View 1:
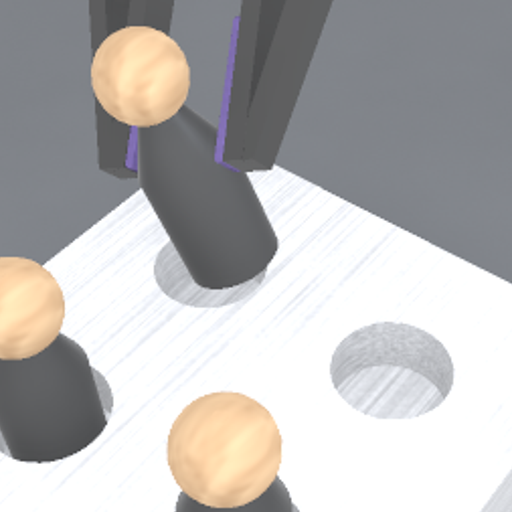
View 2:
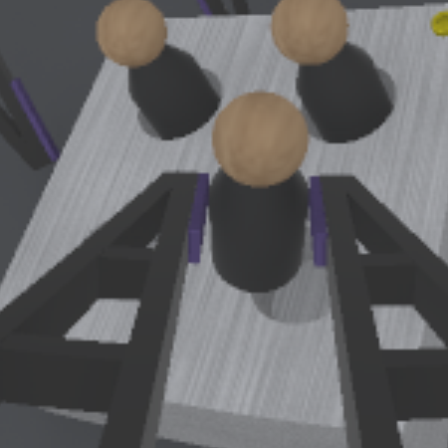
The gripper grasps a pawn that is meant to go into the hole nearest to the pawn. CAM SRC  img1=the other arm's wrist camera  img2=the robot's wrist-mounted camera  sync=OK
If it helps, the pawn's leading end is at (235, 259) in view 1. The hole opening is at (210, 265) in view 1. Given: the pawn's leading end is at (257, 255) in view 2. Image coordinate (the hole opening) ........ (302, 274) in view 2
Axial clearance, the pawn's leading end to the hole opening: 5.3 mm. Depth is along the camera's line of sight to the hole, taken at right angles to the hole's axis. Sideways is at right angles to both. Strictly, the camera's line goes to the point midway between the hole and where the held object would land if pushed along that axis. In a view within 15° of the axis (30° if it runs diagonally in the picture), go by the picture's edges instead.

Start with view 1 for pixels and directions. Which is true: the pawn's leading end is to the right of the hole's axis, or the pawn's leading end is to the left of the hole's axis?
right

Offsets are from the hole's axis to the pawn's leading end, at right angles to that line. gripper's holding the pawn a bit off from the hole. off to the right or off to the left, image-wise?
to the right

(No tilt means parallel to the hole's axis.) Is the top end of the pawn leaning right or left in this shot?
Left.

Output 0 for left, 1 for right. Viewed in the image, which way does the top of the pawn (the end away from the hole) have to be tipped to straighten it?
1

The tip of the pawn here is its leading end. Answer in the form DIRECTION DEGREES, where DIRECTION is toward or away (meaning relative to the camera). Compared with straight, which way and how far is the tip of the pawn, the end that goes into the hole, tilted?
toward 12

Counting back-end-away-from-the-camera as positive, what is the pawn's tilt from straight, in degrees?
12 degrees

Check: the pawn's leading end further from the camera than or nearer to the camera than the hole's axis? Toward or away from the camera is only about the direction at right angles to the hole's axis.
nearer

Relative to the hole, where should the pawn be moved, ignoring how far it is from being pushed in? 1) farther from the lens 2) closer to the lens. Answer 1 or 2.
1
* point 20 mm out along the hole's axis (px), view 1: (198, 167)
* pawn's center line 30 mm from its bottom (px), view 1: (147, 88)
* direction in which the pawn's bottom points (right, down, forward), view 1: [0.34, 0.71, 0.62]
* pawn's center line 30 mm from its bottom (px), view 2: (260, 146)
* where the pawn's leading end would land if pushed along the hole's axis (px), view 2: (268, 270)
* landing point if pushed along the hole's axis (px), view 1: (238, 283)
